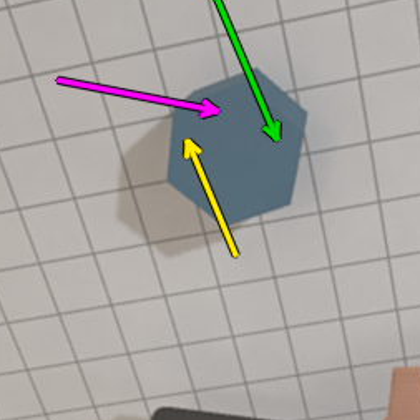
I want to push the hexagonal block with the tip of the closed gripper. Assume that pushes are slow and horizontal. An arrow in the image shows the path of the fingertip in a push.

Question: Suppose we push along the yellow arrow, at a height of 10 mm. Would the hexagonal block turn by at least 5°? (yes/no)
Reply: yes
